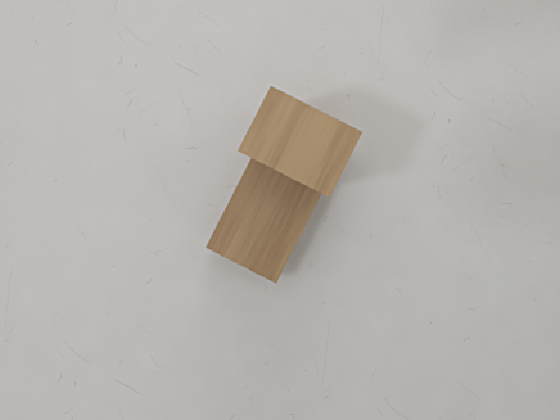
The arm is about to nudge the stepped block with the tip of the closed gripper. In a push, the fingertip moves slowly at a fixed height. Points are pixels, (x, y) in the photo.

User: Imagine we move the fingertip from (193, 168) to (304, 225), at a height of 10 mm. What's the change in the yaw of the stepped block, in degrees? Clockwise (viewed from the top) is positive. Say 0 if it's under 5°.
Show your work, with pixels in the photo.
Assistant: In the photo, it goes mostly right.
The center of mass is at (289, 168).
The push's line passes below the center of mass.
Pushing right, below the center of mass, turns it counterclockwise.
Answer: -54
